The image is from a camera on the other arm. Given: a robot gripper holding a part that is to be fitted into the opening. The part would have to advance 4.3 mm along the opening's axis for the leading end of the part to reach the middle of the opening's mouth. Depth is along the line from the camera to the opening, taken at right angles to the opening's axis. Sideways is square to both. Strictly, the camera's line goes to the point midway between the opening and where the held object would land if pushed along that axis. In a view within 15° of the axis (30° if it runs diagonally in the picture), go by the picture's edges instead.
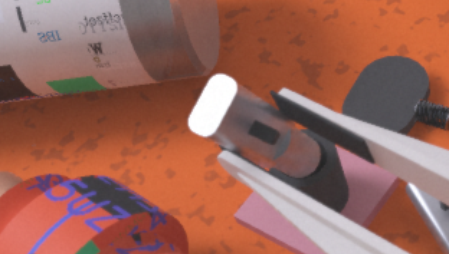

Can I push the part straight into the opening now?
No. Tilt the part's upper end 17.8 degrees to the right and 13.0 degrees further from the camera, pivoting on its tip. Shift the part 2.9 mm further from the camera. Then slide it straight in.
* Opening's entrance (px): (302, 157)
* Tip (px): (301, 157)
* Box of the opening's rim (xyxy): [277, 137, 326, 177]
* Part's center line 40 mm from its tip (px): (232, 116)
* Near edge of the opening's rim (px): (309, 176)
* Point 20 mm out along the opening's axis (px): (287, 117)
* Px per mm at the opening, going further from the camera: 2.8
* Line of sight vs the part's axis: 29.0 degrees
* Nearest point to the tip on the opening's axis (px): (299, 149)
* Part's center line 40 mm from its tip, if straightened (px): (268, 68)
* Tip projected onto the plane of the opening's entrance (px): (304, 165)
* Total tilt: 21.9 degrees
